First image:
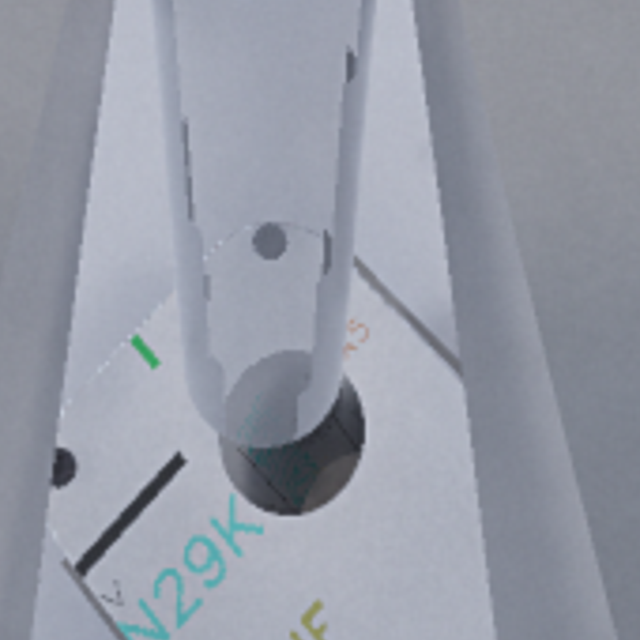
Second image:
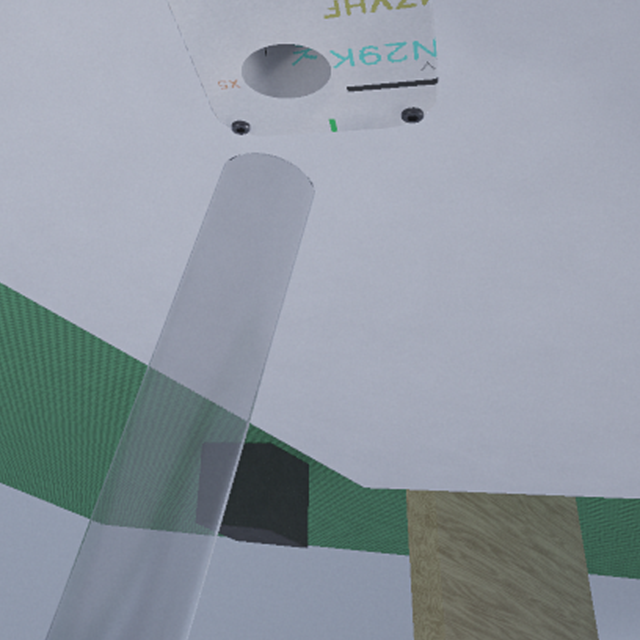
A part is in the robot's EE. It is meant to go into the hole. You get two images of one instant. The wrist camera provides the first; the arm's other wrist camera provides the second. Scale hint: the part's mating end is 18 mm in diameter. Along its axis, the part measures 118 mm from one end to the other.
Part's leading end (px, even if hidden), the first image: [263, 362]
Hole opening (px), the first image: [291, 430]
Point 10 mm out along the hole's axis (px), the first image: [274, 409]
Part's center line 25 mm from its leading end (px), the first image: [263, 278]
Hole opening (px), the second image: [285, 72]
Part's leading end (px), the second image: [268, 179]
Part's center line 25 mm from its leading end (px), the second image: [232, 287]
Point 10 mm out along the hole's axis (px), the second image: [283, 108]
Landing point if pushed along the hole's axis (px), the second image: [274, 68]
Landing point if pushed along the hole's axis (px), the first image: [311, 427]
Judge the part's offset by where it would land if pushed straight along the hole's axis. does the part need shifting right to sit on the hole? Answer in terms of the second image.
yes
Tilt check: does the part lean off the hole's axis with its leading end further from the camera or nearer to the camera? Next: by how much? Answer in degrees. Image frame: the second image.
Further, 4 degrees
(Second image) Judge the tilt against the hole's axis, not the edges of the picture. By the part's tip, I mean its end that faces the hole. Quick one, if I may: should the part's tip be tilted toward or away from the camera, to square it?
Toward
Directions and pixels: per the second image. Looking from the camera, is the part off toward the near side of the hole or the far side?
Near side
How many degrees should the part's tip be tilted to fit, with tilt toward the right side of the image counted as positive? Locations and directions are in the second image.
-12°
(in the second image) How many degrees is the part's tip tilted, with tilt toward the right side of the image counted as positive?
12°
